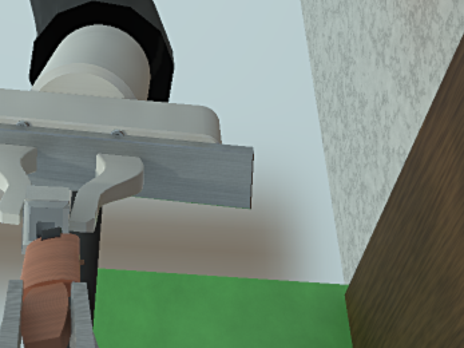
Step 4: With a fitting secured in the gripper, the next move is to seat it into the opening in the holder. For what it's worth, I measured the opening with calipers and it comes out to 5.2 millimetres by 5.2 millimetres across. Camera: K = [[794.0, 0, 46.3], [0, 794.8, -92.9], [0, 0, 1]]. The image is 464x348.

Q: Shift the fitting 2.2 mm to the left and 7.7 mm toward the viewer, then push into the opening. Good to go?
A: No. That move goes the wrong way. Tilt the fitting's tail end 2 deg away from the viewer, pivoting on its tip. Roll it 13 deg clockwise, as seen from its tail end. Shift the fitting 2.2 mm to the left and 7.7 mm away from the viewer. Then guide it straight in.

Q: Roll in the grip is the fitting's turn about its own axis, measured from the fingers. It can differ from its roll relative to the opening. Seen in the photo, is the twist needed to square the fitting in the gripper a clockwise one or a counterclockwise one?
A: It's a clockwise twist.

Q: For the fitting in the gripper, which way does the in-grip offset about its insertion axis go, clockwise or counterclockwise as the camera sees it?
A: counterclockwise

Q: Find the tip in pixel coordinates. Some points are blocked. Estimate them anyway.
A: (53, 237)

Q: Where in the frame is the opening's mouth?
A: (45, 231)

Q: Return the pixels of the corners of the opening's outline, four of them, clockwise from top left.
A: (36, 221), (55, 222), (54, 241), (35, 240)

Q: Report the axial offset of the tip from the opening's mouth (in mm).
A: 28.3 mm

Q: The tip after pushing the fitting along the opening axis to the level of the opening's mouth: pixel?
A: (55, 204)

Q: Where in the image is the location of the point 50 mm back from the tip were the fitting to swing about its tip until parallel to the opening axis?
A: (48, 329)
